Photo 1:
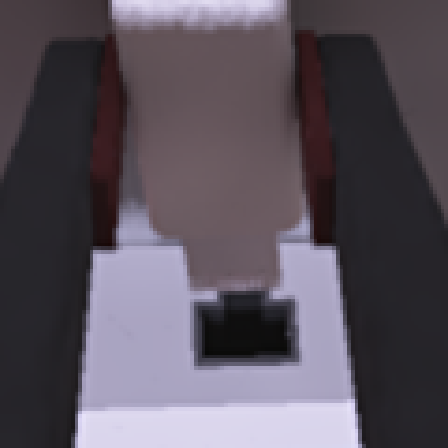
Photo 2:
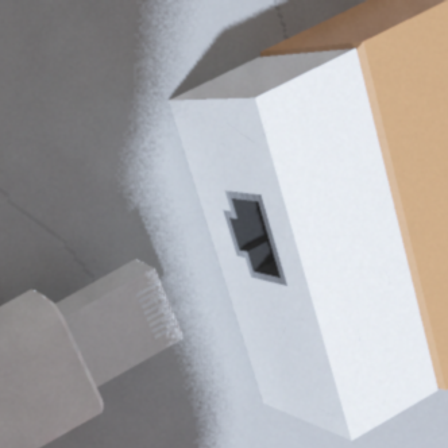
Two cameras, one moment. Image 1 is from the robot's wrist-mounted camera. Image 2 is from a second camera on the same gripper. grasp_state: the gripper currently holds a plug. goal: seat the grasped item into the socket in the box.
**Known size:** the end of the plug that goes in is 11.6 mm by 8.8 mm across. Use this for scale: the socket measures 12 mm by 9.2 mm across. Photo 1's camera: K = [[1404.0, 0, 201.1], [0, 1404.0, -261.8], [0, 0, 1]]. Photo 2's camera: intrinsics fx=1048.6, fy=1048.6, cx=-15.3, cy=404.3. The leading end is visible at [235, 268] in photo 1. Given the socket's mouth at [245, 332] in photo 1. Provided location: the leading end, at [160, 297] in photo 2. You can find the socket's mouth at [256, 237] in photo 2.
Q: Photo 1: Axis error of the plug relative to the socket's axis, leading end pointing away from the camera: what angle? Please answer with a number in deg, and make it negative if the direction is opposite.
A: -6
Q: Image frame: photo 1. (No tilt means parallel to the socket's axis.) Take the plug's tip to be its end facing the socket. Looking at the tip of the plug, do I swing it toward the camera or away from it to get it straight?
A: Away
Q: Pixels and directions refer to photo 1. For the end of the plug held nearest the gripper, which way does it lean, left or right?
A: left
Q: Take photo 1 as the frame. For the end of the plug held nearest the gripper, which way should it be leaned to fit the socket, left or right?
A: right
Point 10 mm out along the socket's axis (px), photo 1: [245, 296]
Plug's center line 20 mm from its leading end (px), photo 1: [223, 168]
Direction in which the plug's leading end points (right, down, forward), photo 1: [0.09, 0.81, 0.57]
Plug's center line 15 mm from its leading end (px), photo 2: [69, 348]
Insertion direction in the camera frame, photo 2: [0.87, -0.46, 0.20]
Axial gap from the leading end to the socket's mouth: 17.3 mm
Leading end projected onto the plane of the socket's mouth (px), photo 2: [258, 246]
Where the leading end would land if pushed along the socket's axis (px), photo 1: [235, 332]
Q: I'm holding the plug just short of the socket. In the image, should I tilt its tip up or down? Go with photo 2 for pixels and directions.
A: Down
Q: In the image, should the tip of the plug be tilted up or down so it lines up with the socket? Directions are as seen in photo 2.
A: down
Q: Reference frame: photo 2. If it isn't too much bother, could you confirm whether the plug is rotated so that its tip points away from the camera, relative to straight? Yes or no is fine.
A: No
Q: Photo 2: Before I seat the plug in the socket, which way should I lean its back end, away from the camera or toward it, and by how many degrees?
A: Toward the camera, by 7 degrees.
